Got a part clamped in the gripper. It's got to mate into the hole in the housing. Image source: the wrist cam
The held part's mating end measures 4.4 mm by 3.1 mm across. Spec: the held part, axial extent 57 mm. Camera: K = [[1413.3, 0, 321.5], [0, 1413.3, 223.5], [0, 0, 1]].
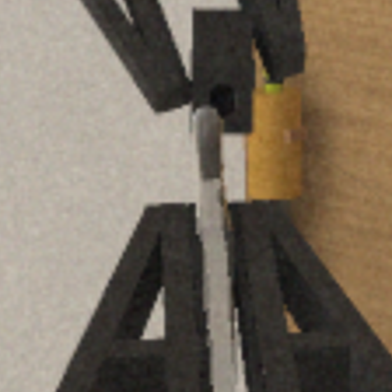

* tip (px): (206, 122)
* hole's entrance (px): (222, 101)
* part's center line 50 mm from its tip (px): (221, 335)
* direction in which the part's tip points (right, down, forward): [-0.10, -0.44, 0.89]
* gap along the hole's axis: 10.6 mm
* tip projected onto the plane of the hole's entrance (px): (205, 91)
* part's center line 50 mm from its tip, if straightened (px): (208, 337)
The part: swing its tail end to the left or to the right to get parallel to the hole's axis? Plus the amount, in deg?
left, 1.3°
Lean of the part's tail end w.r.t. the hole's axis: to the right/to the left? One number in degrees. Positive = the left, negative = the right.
-1.3
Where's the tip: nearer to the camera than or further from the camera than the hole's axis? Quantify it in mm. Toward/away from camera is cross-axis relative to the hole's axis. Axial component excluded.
nearer, 1.4 mm
